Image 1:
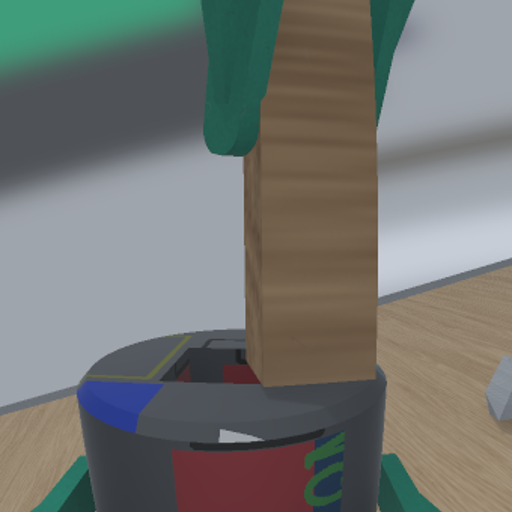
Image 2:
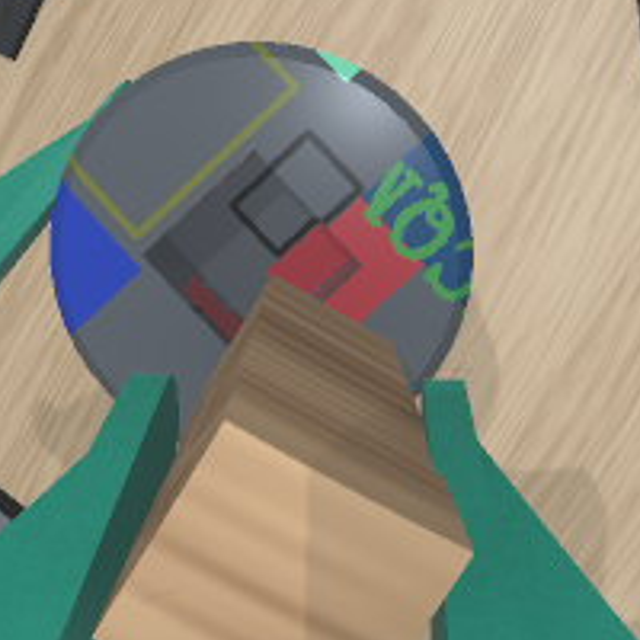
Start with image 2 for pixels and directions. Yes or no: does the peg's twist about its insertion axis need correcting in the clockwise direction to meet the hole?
Yes
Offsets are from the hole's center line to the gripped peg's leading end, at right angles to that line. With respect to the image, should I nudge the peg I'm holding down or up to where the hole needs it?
up
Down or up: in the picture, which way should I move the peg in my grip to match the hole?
up
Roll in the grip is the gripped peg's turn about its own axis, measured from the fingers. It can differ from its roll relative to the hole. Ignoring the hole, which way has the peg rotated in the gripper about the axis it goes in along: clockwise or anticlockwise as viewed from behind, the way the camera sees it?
clockwise
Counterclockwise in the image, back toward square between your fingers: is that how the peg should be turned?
Yes
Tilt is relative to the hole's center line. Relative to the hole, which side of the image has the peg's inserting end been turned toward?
Left
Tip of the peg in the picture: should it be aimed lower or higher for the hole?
higher
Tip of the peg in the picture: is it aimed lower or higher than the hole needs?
lower
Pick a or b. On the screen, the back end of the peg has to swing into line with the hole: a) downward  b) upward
a
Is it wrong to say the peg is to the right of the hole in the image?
No
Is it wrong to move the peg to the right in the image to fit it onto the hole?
Yes
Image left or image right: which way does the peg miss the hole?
Image right
